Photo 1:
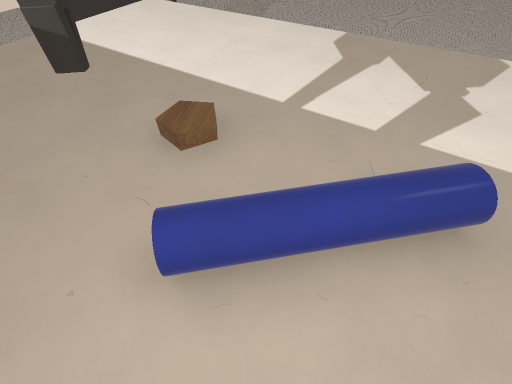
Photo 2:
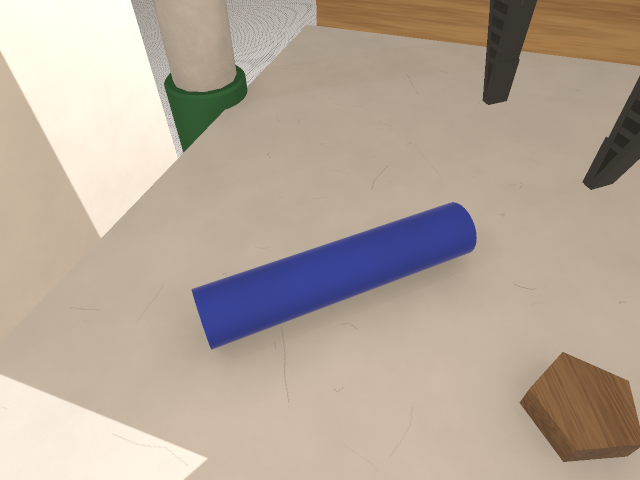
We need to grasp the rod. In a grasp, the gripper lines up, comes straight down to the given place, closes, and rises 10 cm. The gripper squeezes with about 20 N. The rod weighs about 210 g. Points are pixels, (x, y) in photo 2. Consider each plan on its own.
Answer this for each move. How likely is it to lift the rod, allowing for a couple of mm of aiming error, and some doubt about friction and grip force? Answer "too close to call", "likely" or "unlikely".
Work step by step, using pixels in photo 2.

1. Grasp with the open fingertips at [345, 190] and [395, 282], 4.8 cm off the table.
Way in: clear.
Between the pads: nothing. They close 0.9 cm short of it.
Answer: unlikely

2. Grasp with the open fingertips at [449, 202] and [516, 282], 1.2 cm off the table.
Way in: clear.
Between the pads: nothing. They close 0.6 cm to the side of it.
Answer: unlikely
